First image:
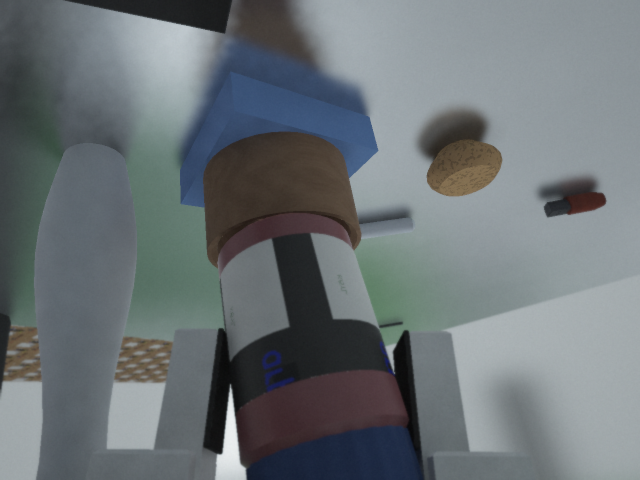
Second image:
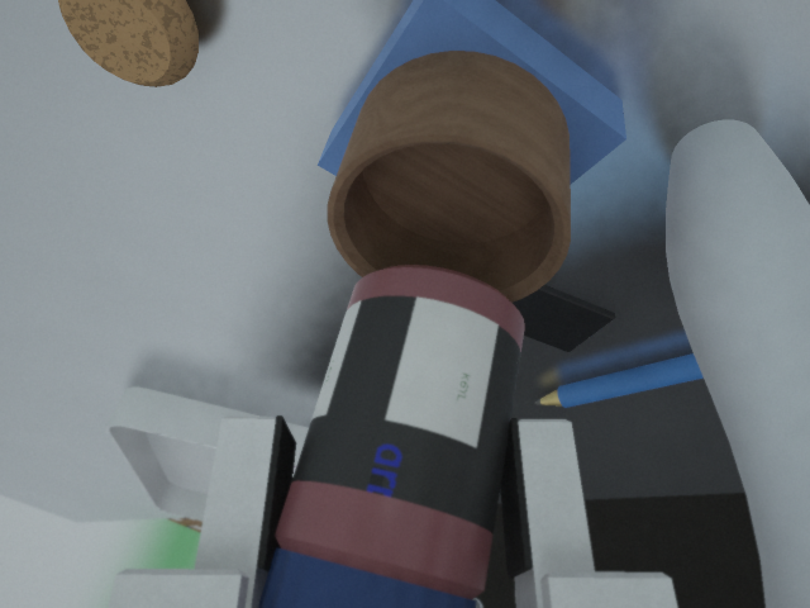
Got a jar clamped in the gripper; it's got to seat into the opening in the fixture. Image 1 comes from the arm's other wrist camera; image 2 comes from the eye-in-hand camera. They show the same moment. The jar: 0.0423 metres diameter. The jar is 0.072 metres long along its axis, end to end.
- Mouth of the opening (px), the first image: (286, 249)
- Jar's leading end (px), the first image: (284, 251)
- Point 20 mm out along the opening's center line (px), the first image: (293, 301)
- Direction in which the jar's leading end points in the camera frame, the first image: [-0.22, -0.80, 0.56]
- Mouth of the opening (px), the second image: (445, 237)
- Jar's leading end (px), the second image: (438, 308)
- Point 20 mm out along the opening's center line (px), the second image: (433, 306)
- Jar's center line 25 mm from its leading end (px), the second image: (415, 404)
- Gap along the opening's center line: 8.0 mm
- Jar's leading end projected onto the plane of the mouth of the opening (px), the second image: (442, 282)
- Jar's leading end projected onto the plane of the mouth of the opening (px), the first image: (281, 229)

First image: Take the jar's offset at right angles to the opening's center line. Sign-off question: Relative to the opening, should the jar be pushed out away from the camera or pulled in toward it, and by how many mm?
Out away from the camera, 16.4 mm

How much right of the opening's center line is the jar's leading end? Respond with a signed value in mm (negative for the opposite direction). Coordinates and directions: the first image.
-0.6

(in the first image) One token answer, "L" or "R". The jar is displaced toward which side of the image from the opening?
L

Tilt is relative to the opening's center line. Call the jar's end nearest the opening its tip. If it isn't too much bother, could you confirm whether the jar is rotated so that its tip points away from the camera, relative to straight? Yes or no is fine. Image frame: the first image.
Yes

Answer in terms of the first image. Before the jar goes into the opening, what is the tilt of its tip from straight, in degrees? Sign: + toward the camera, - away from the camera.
-10°

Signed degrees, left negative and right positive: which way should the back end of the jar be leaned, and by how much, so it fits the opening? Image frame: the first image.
-4°

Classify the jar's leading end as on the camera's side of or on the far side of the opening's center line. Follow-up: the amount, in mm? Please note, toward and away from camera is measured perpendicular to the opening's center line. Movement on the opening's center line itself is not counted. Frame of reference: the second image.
16.4 mm to the far side
